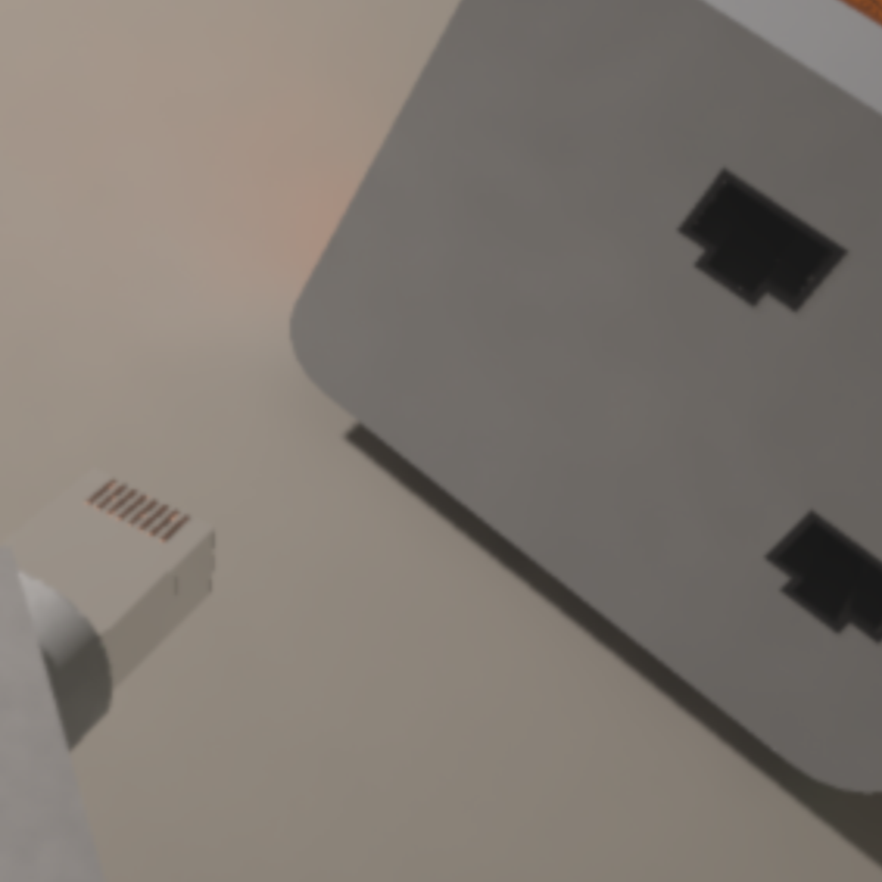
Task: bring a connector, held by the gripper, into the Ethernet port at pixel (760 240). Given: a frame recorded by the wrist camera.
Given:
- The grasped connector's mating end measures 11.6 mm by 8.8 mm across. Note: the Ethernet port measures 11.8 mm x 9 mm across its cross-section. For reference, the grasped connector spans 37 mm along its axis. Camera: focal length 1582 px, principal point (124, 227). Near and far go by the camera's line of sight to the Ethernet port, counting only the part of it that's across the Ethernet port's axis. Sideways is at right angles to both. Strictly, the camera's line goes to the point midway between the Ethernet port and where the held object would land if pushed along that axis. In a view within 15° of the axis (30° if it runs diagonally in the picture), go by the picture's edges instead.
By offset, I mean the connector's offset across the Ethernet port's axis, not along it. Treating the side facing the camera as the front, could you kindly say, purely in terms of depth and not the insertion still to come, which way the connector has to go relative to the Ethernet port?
Toward the front

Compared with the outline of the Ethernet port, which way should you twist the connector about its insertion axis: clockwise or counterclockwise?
Twist it clockwise.

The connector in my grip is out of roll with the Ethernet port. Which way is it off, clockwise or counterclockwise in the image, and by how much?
Counterclockwise, by 20.3°.

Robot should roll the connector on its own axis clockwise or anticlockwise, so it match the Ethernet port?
clockwise

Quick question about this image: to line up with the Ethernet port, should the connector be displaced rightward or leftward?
It should be displaced rightward.

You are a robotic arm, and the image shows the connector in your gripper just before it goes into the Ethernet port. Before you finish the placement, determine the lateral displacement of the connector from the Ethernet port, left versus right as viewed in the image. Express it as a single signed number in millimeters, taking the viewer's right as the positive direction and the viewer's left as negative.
-20.5 mm
